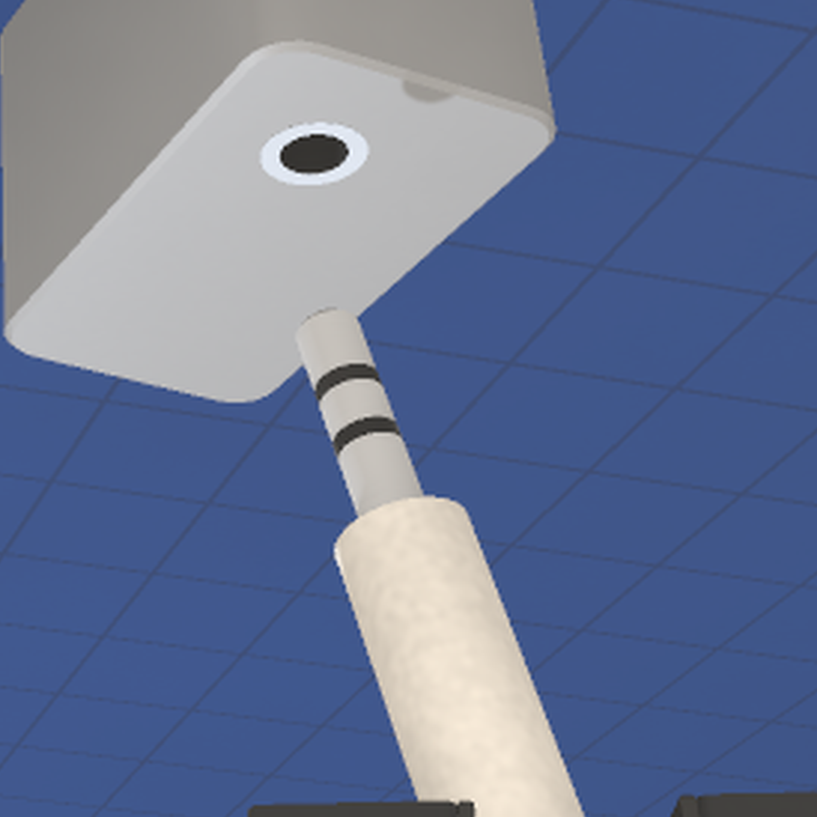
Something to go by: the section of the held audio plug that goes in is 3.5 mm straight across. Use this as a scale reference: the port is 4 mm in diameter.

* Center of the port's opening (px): (313, 153)
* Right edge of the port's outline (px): (348, 150)
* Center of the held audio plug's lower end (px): (324, 322)

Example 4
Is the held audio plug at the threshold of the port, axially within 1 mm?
No

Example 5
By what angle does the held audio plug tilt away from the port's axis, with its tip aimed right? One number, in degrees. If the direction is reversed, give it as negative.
-11

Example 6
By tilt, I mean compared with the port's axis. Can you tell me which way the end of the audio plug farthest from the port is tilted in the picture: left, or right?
Right

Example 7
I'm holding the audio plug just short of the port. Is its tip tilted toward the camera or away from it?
Away from the camera.
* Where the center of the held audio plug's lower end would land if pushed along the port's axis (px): (305, 147)

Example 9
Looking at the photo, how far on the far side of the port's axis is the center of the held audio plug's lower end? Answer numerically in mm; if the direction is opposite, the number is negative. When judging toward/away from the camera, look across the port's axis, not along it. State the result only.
-0.7
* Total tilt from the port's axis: 12°
